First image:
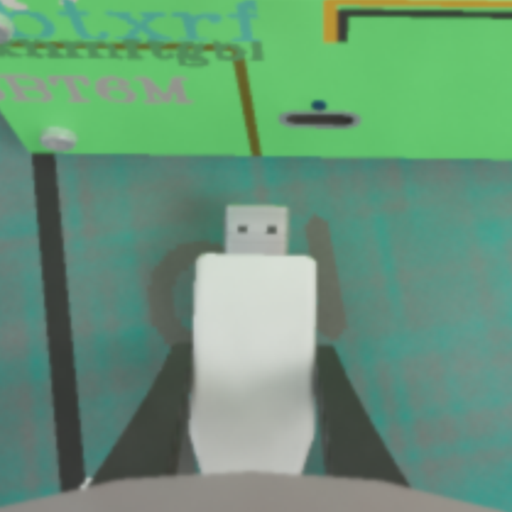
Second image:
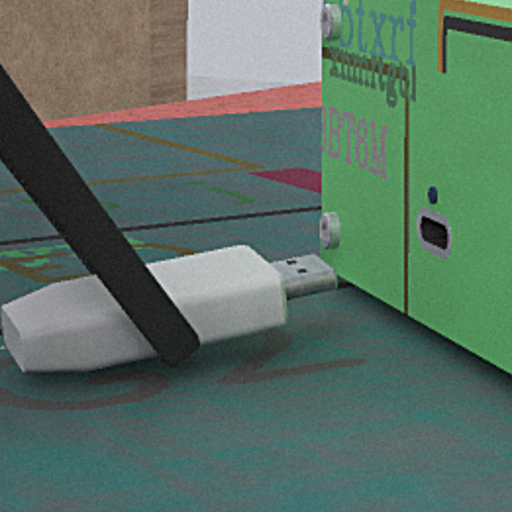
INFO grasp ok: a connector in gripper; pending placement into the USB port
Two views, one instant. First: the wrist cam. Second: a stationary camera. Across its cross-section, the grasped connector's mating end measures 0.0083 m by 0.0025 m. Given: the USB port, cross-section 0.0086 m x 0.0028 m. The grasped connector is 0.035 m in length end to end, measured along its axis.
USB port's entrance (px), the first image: (319, 119)
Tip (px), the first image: (257, 206)
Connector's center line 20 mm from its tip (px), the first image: (254, 361)
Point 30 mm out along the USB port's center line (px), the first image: (314, 349)
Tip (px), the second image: (326, 271)
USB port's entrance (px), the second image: (434, 232)
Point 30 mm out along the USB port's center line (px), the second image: (168, 254)
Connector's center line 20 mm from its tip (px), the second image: (152, 308)
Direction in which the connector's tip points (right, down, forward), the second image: [0.89, -0.12, 0.45]
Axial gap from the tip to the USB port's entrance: 10.0 mm
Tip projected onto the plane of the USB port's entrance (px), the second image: (409, 263)
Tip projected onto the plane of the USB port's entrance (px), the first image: (260, 136)

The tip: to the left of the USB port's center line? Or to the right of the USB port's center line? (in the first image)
Left

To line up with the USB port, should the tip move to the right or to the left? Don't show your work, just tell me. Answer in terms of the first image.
Right

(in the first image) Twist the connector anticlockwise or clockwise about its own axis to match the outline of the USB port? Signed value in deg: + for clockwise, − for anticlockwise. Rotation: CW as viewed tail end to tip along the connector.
-5

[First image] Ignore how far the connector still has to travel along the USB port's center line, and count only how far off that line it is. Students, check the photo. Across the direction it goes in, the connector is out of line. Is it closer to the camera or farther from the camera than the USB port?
Farther

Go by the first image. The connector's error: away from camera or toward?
Away from the camera.

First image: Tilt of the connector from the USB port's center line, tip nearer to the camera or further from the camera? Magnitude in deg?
7 deg nearer

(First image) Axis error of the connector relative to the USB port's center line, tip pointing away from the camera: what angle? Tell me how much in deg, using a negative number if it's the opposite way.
-7

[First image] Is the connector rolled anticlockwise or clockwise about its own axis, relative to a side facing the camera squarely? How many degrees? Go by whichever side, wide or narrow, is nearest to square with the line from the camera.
0 deg
